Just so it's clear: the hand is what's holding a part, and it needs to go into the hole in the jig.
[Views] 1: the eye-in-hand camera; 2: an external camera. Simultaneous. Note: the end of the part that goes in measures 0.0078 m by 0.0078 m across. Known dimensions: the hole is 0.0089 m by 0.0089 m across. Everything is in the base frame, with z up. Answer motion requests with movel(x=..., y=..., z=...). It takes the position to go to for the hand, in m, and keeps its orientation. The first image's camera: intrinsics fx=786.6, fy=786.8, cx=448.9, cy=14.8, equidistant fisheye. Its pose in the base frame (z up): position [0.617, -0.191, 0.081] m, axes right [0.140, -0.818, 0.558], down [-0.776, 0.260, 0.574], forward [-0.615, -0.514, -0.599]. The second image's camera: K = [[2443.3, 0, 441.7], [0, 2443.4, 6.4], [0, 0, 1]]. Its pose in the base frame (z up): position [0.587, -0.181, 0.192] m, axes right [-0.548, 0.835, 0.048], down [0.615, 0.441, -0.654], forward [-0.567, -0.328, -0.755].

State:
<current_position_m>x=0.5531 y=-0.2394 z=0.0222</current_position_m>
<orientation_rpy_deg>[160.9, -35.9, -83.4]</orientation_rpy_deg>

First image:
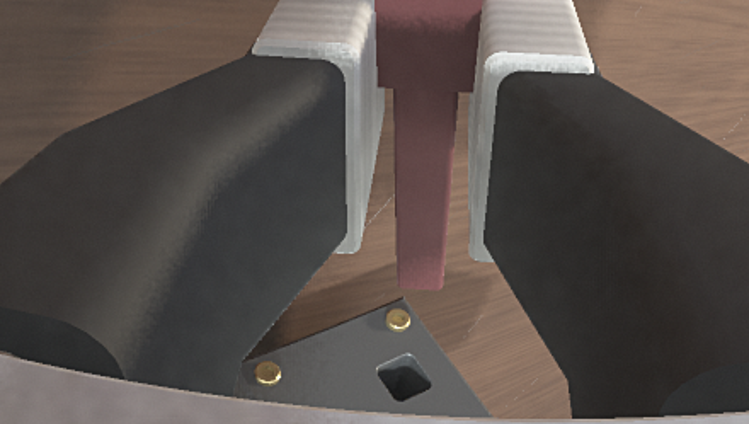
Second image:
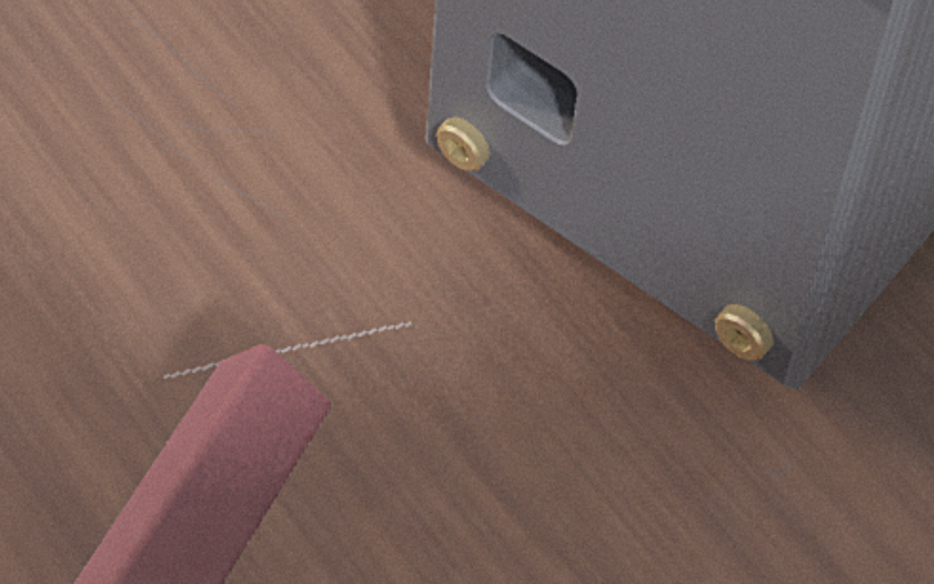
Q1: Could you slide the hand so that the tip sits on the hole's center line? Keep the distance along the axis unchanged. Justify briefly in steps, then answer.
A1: Now at x=0.5531 y=-0.2394 z=0.0222
Move by x=-0.0001 y=-0.0013 z=0.0042
x: 0.5531 - 0.0001 = 0.5530
y: -0.2394 - 0.0013 = -0.2407
z: 0.0222 + 0.0042 = 0.0264
So: movel(x=0.5530, y=-0.2407, z=0.0264)
